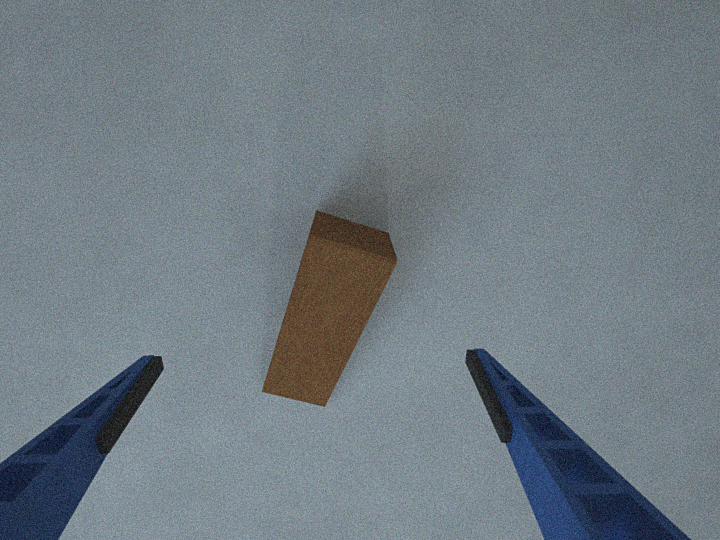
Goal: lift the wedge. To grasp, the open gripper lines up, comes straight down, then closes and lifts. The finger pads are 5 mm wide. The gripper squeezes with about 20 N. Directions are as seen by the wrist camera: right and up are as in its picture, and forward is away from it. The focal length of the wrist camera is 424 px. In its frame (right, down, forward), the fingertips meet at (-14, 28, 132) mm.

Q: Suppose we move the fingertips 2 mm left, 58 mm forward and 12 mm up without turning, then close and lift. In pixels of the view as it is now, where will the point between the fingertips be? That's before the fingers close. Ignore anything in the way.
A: (325, 304)

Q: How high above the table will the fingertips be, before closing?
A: 14 mm

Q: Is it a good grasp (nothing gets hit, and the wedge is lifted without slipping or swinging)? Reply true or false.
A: true

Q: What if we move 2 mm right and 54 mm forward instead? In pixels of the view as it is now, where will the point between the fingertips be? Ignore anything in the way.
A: (333, 332)

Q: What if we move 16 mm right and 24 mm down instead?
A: (368, 436)

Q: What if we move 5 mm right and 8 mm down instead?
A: (333, 383)

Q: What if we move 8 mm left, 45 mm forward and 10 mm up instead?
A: (308, 311)

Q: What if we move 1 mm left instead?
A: (314, 358)

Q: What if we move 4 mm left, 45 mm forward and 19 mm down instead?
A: (318, 380)

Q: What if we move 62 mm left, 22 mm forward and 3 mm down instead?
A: (150, 355)

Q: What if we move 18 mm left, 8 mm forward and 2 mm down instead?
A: (263, 360)
